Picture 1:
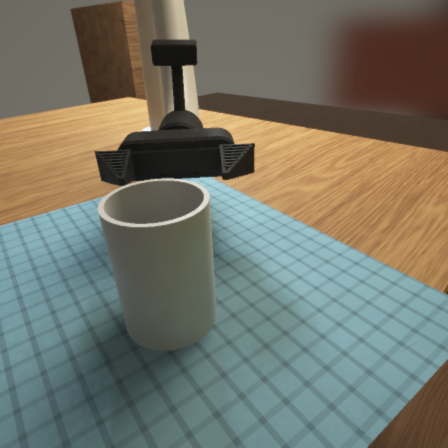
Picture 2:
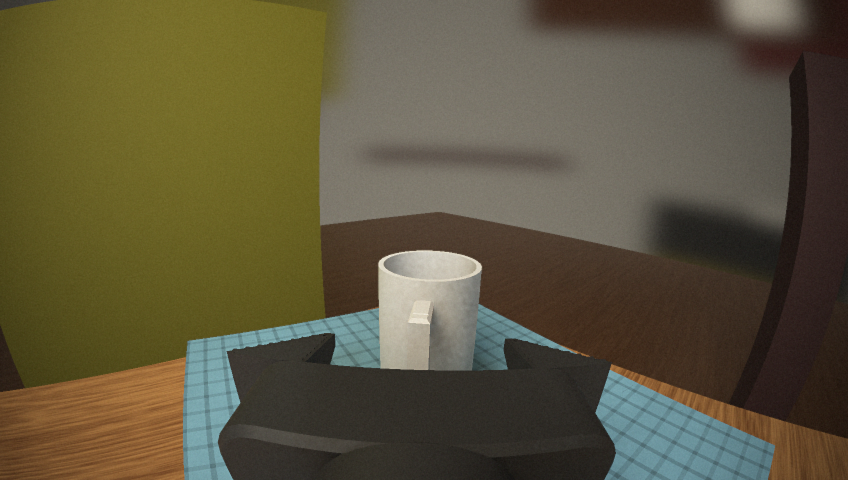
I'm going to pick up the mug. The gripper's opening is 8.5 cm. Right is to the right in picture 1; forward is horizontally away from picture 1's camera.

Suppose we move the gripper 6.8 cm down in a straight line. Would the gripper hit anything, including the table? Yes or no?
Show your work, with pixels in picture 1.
Path of the gripper's tip: (174, 179) to (181, 244)
Height above the table: 8.3 cm to 1.5 cm
After 5.6 cm, the body of the gripper hits the table at (186, 214).
Answer: Yes
